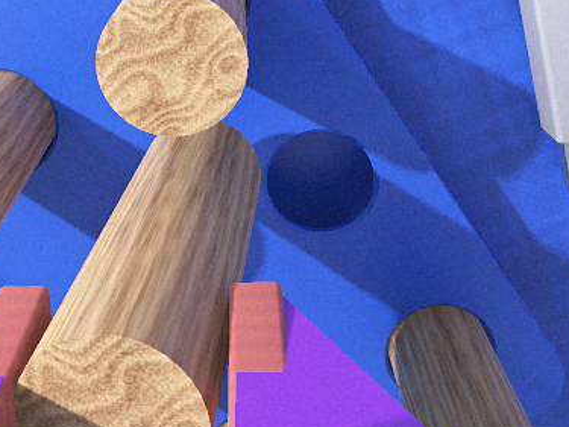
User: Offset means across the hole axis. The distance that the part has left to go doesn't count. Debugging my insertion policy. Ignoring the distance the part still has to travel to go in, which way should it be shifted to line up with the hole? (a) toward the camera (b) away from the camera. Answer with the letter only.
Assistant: b
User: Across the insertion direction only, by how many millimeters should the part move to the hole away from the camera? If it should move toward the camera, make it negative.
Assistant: +11 mm
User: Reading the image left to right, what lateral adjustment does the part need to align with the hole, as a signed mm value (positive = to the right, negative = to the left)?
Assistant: +21 mm
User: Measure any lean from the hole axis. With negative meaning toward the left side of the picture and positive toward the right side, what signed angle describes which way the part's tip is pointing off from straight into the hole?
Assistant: +6°
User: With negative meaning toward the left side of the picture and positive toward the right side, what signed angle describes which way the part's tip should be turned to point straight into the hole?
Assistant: -6°
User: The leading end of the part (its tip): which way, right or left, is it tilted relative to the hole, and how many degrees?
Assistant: Right, 6°
